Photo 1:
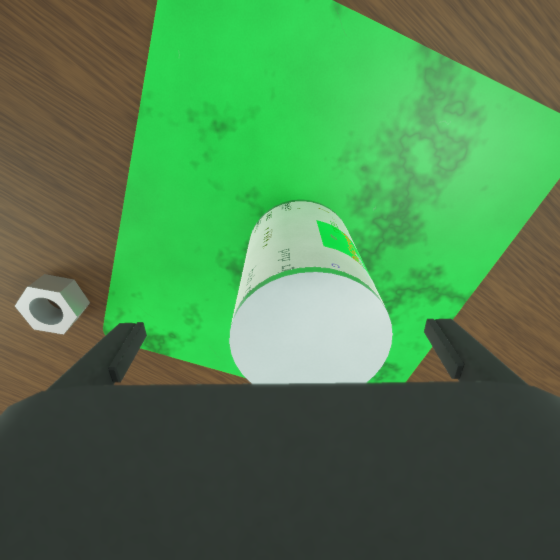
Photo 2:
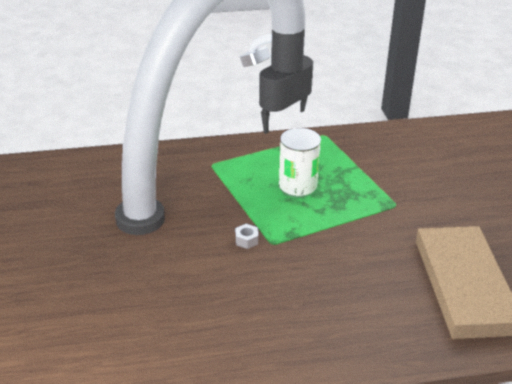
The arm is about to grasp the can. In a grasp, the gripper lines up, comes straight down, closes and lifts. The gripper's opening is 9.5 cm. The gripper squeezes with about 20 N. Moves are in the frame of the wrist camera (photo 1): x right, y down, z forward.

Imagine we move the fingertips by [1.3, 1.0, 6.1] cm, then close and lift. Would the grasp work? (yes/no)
yes
